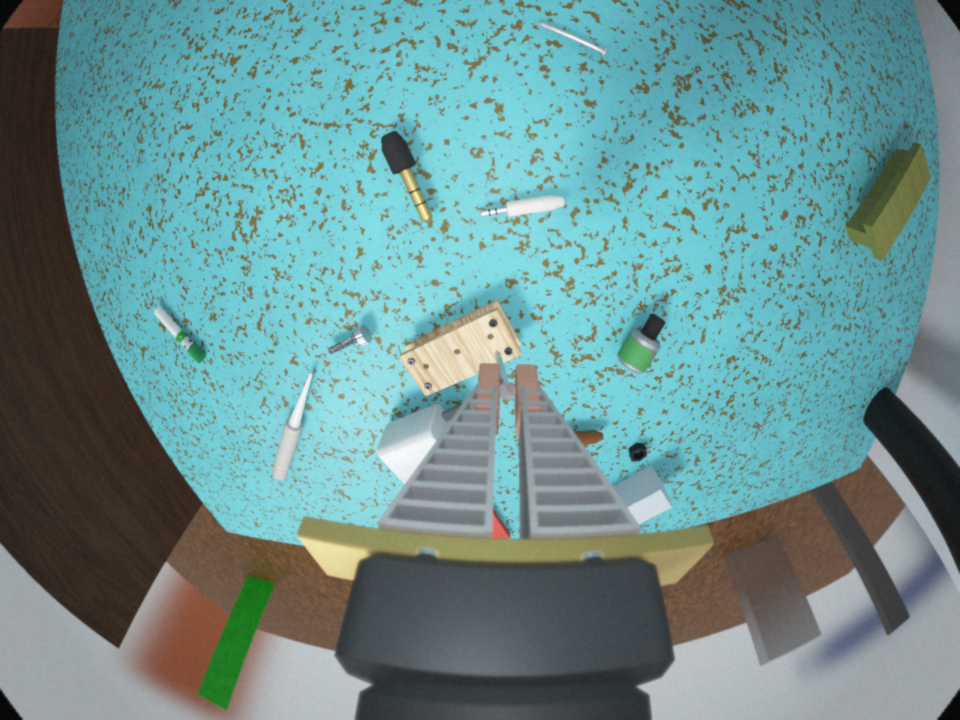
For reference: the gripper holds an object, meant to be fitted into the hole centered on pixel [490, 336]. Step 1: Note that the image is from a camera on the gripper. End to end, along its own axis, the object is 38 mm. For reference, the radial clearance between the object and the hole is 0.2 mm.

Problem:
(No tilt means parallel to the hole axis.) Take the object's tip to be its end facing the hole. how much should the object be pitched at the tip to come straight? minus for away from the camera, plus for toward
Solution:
+5°
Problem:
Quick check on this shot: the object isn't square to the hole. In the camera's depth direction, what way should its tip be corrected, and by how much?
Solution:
Toward the camera, 5°
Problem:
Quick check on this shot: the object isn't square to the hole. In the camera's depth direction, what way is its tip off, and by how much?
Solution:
Away from the camera, 5°
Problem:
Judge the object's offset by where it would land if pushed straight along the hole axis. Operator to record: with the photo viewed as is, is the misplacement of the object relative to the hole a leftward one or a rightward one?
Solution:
Rightward
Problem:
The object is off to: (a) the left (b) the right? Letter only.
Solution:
b
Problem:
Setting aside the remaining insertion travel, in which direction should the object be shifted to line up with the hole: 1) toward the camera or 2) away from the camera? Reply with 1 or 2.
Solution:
2
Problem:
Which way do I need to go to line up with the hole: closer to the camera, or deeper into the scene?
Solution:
Deeper into the scene.
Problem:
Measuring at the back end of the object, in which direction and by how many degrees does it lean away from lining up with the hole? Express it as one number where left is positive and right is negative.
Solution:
-6°
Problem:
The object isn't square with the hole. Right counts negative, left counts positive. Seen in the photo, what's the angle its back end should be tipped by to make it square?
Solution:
6°
